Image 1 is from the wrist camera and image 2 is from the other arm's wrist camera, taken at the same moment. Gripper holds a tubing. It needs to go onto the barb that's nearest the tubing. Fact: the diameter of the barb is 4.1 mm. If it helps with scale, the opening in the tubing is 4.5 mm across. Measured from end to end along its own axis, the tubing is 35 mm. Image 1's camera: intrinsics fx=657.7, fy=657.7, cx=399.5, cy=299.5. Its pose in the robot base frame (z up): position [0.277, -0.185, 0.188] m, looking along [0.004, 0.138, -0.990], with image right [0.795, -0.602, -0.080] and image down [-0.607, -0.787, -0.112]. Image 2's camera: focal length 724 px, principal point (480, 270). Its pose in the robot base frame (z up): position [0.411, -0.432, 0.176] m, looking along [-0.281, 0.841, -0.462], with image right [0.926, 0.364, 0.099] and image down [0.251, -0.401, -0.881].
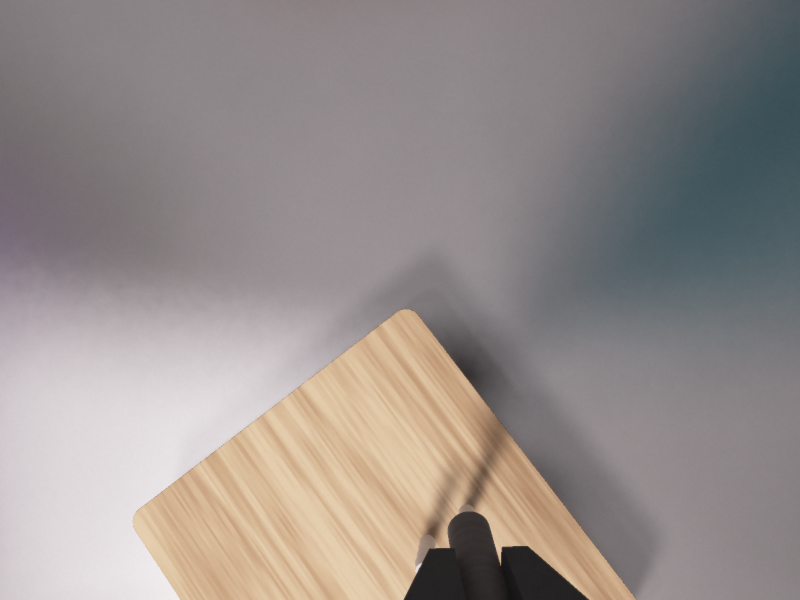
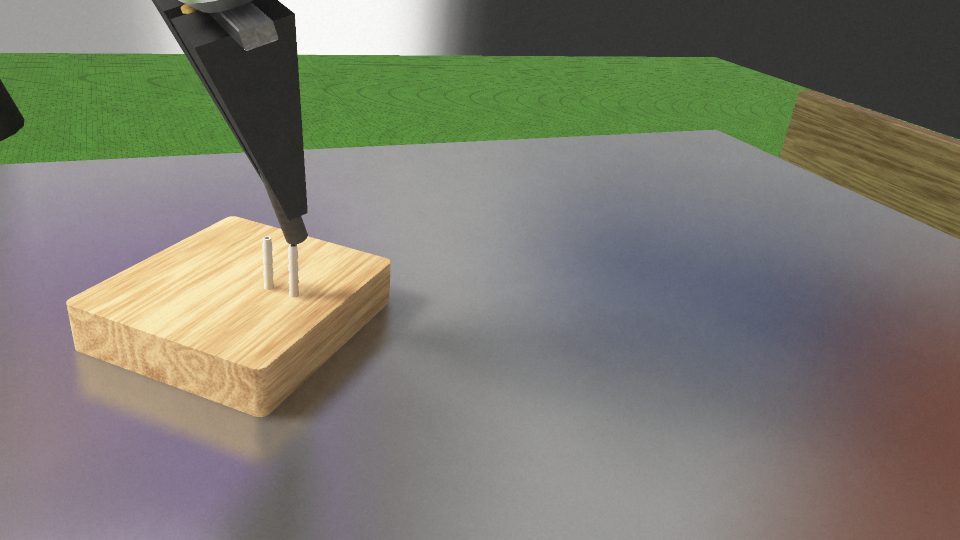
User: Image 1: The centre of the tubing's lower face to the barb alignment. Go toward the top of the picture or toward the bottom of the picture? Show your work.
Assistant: Leading end at (468, 530), barb at (469, 535)
Gap along the axis ≈ 2.9 mm
Pushed straight on, it lands at (468, 526)
Its miss has a component of 8.8 px toward the top of the picture
Scale that way ≈ 4.91 px/mm
Offset = 8.8 / 4.91 = 1.8 mm
So: Down
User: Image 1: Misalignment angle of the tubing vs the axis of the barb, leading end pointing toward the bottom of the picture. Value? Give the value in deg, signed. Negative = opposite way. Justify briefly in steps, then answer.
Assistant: Leading end at (468, 530)
20 mm back along its center line: (482, 591)
If it were straight, that would be at (471, 556)
The difference has a component of 36.7 px toward the bottom of the picture
At about 5.91 px/mm, that's 36.7 / 5.91 = 6.2 mm
Its tail end leans asin(6.2 / 20) = 18° that way, so its leading end points toward the top of the picture
So: -18
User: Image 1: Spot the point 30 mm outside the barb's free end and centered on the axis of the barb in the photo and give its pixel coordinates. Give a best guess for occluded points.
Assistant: (473, 579)
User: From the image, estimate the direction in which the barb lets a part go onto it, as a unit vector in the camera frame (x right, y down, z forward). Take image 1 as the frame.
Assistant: [0.08, 0.11, 0.99]
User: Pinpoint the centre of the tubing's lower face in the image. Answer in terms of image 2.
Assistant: (297, 237)
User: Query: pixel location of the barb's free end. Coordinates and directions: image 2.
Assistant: (293, 245)
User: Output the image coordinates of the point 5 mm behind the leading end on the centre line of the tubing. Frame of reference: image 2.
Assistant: (293, 228)
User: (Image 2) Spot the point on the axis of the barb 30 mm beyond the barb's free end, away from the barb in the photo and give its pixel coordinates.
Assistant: (291, 174)
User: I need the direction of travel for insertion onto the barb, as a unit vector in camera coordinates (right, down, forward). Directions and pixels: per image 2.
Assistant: [-0.10, 0.88, 0.46]
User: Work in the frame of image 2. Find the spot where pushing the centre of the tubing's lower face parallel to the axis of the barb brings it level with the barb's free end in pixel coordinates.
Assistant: (297, 244)
